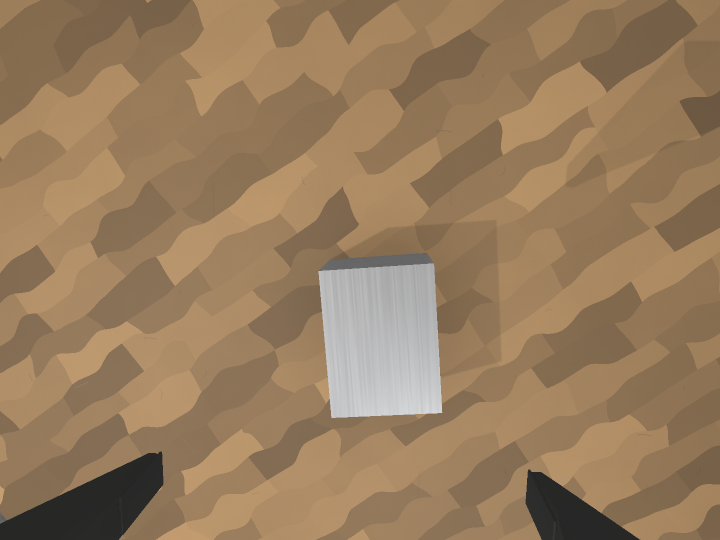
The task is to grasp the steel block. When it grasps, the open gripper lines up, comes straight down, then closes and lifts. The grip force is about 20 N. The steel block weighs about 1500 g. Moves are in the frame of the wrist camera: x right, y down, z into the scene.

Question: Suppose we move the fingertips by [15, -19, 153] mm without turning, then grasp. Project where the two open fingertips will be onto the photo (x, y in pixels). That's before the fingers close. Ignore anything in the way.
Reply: [300, 321] and [458, 327]

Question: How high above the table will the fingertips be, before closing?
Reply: 14 mm

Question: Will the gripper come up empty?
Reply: No.

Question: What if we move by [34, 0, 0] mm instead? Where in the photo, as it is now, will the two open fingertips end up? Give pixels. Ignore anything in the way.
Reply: [300, 467] and [670, 486]

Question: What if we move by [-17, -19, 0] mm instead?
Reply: [94, 389] and [454, 404]

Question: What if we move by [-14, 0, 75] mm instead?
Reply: [203, 391] and [423, 400]
